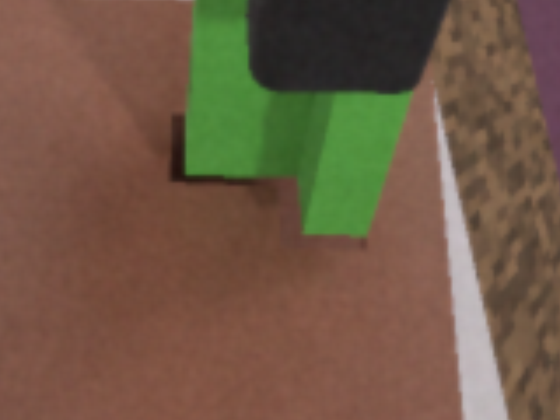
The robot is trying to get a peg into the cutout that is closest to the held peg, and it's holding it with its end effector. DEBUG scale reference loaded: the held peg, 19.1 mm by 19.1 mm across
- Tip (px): (271, 154)
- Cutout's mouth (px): (265, 151)
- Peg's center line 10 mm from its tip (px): (279, 105)
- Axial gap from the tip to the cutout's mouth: 4.1 mm
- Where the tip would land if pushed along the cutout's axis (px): (267, 166)
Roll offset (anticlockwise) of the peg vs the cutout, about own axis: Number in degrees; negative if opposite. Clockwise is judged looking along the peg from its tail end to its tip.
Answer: +2
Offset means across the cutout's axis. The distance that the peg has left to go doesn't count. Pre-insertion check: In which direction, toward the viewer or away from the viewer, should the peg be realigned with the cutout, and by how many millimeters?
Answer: Away from the viewer, 1.6 mm
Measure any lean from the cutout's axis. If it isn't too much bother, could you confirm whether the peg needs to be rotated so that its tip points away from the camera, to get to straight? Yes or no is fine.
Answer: Yes
